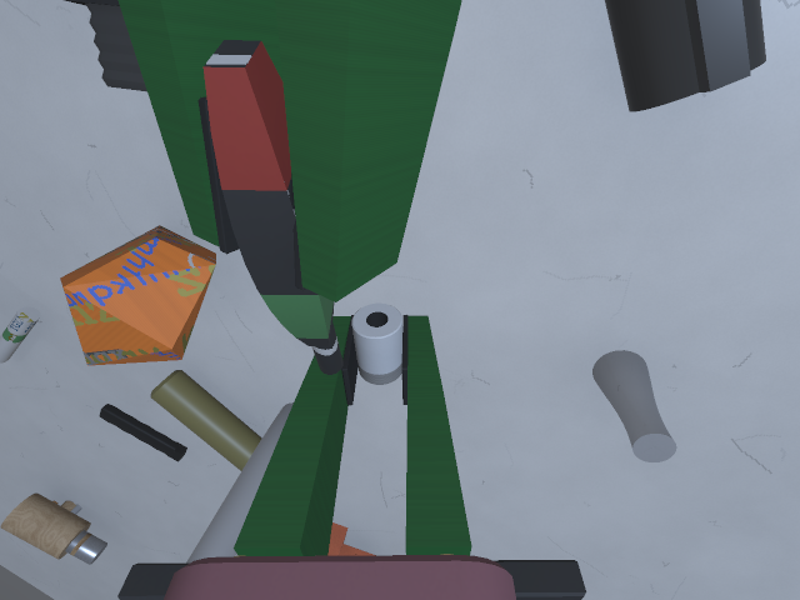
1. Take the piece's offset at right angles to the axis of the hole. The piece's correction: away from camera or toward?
Away from the camera.
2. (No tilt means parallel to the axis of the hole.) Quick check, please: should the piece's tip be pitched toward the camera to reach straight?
Yes
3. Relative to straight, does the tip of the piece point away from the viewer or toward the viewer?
away
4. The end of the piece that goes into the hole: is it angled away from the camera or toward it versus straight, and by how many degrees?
Away from the camera, 11.2°
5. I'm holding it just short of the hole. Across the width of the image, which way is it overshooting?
To the left.
